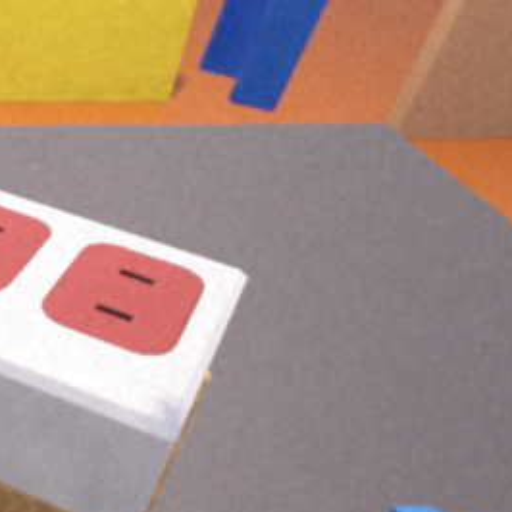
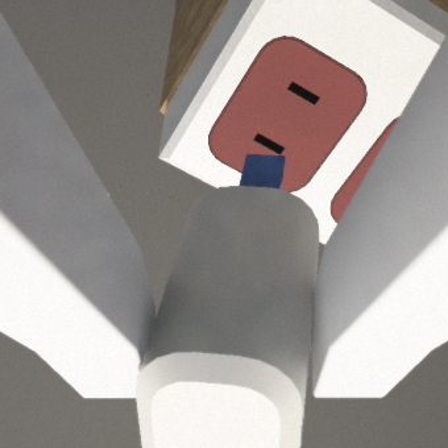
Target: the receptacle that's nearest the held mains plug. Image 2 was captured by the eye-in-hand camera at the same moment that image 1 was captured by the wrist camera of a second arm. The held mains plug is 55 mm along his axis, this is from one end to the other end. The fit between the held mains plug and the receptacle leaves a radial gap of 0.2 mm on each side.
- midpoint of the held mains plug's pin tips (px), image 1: (233, 90)
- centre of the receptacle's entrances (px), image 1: (125, 294)
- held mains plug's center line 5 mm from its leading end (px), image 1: (251, 50)
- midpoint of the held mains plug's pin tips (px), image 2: (265, 191)
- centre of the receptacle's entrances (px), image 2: (286, 119)
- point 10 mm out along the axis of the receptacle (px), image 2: (288, 141)
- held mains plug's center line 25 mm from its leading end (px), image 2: (247, 284)
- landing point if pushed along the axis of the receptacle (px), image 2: (259, 103)
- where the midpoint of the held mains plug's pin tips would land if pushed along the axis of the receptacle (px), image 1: (160, 306)
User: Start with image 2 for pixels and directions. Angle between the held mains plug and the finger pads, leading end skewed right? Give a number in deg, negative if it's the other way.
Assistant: 8
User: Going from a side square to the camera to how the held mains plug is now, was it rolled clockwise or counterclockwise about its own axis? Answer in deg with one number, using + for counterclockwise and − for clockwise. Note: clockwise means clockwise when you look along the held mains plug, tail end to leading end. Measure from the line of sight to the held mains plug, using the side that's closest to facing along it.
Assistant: 9
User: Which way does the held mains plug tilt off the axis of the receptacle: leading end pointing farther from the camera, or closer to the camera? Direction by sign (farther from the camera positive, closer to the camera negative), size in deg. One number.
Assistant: -2
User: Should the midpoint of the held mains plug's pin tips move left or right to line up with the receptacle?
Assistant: right
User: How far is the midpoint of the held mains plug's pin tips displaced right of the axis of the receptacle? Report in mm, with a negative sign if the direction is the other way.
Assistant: -5.0
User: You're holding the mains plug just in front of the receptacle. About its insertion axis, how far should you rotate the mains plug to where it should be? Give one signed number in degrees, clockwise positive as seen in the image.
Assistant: +31°
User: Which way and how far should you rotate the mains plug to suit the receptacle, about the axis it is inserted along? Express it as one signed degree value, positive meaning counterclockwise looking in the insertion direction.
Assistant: -31°
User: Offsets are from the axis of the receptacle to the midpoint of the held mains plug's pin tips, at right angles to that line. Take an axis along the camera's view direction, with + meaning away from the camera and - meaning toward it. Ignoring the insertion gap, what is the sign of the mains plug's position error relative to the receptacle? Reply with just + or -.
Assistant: -
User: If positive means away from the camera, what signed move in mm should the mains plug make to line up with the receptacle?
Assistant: +4.1 mm
